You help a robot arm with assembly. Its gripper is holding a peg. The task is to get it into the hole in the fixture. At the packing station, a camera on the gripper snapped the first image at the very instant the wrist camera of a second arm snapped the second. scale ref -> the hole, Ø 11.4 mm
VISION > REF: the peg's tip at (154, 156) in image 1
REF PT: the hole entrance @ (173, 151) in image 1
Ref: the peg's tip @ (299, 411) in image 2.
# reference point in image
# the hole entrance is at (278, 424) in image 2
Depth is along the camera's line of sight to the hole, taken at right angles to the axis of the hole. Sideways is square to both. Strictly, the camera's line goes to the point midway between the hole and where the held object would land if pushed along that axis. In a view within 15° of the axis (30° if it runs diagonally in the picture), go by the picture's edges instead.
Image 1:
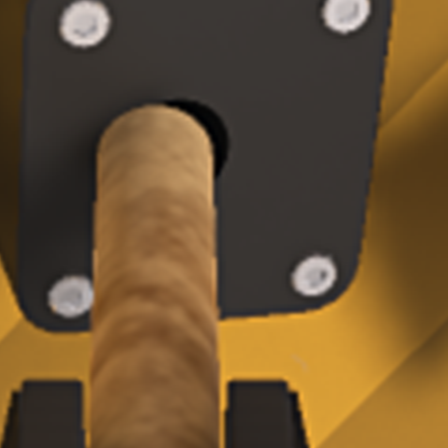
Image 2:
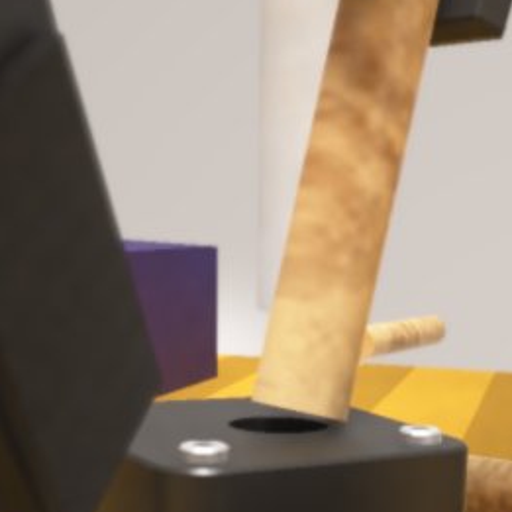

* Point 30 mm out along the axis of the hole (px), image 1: (262, 312)
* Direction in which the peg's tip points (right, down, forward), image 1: [-0.01, -0.63, 0.78]
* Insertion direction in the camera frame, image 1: [-0.26, -0.59, 0.77]
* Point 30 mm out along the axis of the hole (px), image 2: (280, 160)
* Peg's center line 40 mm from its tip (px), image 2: (371, 79)
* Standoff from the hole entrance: 1.6 mm
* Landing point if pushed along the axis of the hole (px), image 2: (299, 424)
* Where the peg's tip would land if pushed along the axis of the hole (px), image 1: (150, 148)
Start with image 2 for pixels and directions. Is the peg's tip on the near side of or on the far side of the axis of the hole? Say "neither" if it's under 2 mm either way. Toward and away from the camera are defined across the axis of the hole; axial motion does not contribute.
neither
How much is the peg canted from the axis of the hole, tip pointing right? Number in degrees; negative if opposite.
-11
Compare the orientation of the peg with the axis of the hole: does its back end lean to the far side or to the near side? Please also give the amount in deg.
Far side, 10°
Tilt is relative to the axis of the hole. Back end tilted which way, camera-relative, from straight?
Away from the camera.
